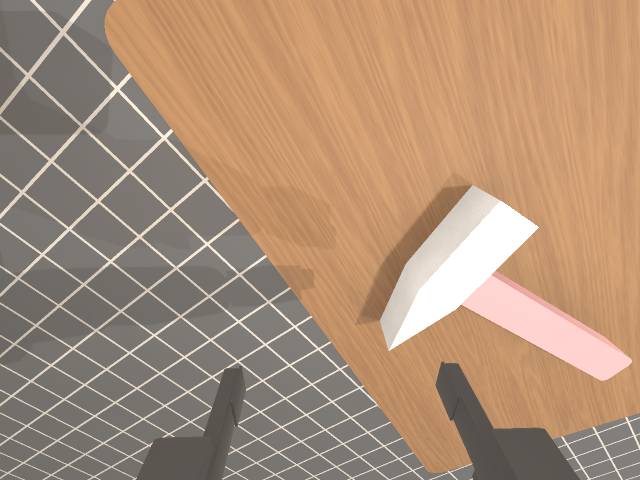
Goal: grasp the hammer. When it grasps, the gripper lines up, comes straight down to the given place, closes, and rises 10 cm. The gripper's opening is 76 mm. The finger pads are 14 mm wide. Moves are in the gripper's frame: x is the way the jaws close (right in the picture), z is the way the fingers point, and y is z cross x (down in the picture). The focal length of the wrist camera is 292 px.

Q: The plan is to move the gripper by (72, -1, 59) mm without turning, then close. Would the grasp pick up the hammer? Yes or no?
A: Yes
